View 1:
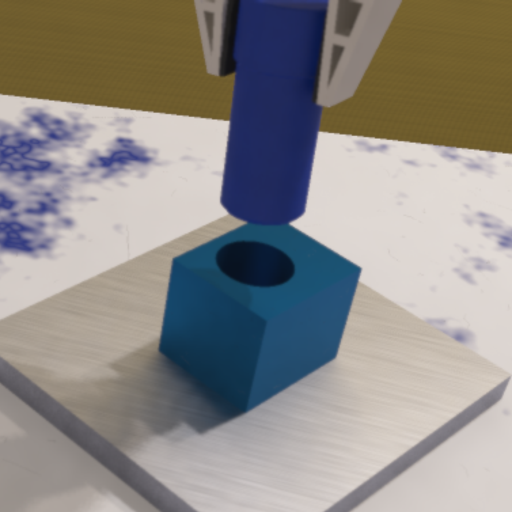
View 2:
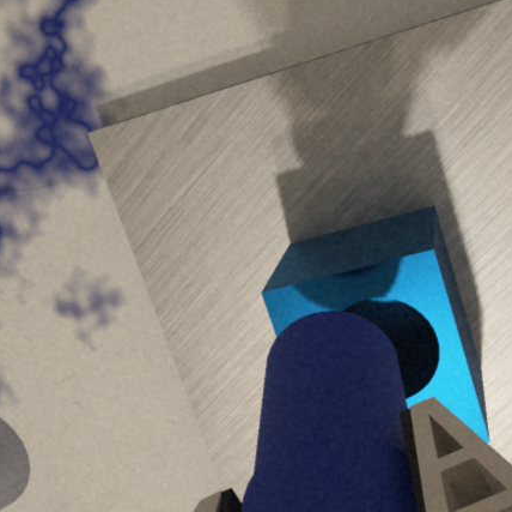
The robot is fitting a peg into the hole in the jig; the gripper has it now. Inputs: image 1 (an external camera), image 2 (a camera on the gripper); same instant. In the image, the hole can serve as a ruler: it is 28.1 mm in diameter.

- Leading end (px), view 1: (261, 210)
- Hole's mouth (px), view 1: (255, 263)
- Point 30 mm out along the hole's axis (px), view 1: (271, 187)
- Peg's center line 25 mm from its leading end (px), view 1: (272, 134)
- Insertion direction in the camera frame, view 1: [-0.12, 0.71, 0.70]
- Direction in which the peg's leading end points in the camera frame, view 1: [-0.08, 0.81, 0.58]
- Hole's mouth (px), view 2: (381, 351)
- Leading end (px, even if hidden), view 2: (331, 366)
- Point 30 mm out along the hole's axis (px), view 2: (372, 412)
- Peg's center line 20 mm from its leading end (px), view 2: (334, 418)
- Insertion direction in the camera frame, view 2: [0.17, -0.28, 0.95]
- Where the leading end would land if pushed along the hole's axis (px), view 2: (346, 315)
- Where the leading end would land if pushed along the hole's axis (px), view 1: (246, 282)
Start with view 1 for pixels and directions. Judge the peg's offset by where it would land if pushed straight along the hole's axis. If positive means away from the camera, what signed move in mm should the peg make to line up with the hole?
+12 mm
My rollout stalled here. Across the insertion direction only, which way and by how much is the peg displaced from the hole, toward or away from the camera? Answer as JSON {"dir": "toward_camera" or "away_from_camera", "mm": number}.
{"dir": "toward_camera", "mm": 12}
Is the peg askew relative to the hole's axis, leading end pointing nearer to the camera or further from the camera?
Nearer
